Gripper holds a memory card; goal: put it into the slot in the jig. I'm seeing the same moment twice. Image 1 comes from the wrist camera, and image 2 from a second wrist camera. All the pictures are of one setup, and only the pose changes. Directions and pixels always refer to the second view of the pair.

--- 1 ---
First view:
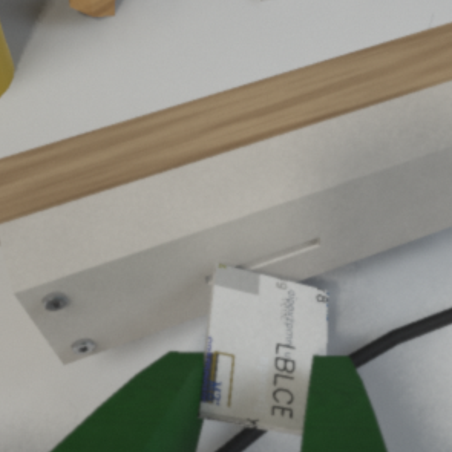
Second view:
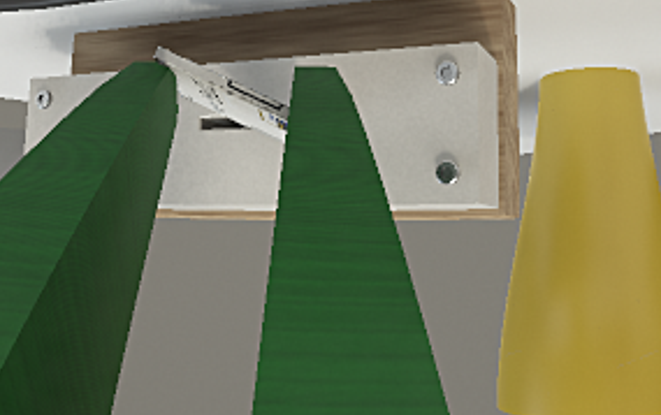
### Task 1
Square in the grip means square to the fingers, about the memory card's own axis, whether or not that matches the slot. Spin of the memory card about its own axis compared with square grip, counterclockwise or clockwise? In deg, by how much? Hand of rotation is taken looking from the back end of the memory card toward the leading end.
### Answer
clockwise, 24°
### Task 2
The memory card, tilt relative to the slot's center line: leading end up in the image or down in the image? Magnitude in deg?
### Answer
down, 8°
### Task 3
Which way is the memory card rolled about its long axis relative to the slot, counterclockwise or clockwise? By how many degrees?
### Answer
clockwise, 24°
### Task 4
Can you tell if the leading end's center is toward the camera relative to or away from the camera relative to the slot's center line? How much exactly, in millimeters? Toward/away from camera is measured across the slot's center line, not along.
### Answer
0.0 mm
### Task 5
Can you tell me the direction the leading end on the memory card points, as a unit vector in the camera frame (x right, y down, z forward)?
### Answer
[0.00, 0.25, 0.97]

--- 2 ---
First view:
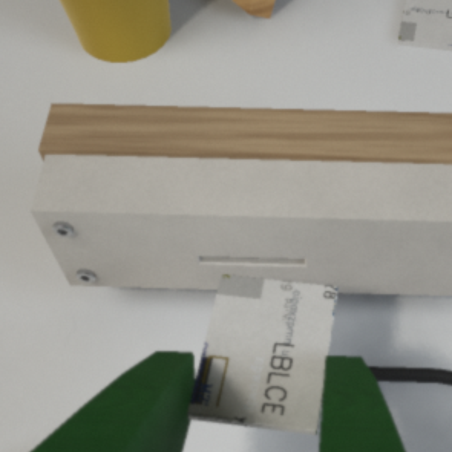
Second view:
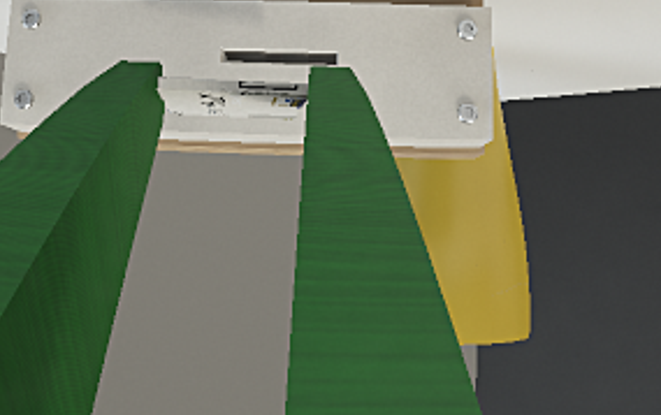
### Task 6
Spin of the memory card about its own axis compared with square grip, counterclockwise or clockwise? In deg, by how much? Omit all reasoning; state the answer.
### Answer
0°
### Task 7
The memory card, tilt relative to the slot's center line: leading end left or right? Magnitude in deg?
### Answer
left, 6°
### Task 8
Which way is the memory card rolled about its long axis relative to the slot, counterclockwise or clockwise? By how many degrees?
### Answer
0°
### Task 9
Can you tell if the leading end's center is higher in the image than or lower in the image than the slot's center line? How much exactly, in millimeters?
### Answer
lower, 13.9 mm
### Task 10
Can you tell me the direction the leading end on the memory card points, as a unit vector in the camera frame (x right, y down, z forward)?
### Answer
[-0.10, 0.20, 0.98]
